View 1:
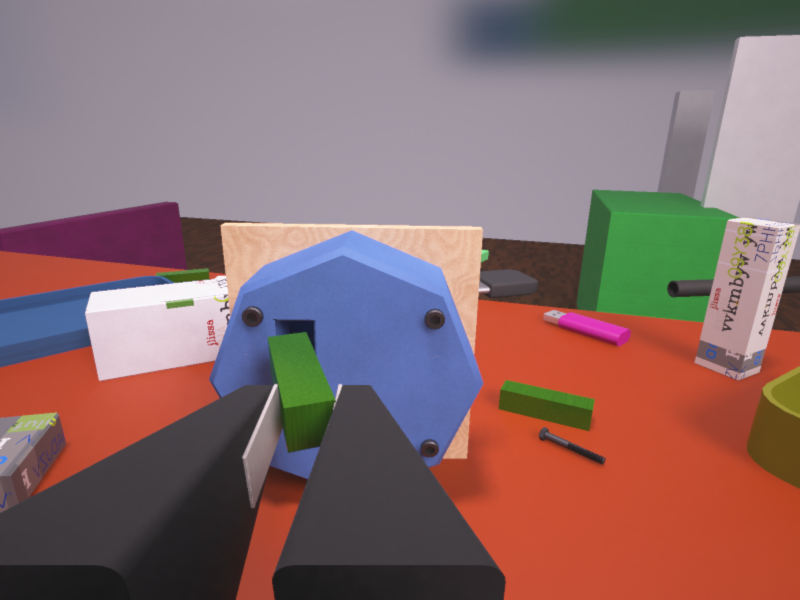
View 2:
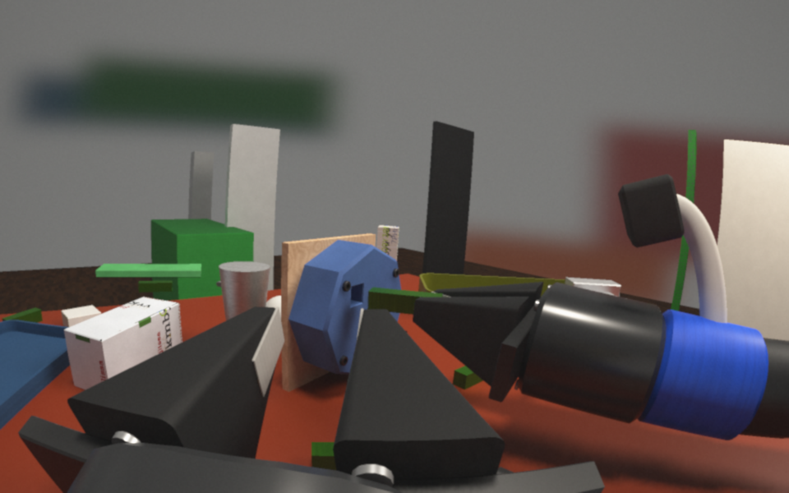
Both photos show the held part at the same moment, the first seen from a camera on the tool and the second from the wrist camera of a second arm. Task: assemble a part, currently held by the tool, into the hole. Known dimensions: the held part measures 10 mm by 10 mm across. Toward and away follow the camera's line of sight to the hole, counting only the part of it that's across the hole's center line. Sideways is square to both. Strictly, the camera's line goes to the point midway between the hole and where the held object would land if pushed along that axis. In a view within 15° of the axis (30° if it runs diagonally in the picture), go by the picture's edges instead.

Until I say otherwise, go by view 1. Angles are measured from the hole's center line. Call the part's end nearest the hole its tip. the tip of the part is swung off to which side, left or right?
left

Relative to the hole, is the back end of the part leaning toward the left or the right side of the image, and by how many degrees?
Toward the right side, 16 degrees

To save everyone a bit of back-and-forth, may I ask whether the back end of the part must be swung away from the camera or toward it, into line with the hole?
Away

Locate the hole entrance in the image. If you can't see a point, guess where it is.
(294, 339)

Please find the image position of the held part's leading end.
(288, 351)

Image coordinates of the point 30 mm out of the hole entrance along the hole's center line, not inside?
(267, 391)

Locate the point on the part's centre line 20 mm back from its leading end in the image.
(298, 385)

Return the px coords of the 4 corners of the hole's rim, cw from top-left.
(274, 320), (313, 321), (315, 357), (276, 356)

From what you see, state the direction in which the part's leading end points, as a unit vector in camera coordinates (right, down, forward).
[-0.33, -0.30, 0.90]

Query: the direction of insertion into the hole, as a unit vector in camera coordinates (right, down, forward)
[0.00, -0.32, 0.95]

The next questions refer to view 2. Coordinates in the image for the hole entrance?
(357, 295)

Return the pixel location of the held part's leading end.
(370, 298)

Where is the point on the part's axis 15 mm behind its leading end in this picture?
(397, 301)

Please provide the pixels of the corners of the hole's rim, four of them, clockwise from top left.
(351, 287), (363, 283), (362, 302), (350, 306)

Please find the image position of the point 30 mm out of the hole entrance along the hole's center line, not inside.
(405, 306)

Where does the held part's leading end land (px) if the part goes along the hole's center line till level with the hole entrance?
(357, 295)

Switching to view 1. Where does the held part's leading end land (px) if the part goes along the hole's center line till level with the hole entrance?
(295, 339)
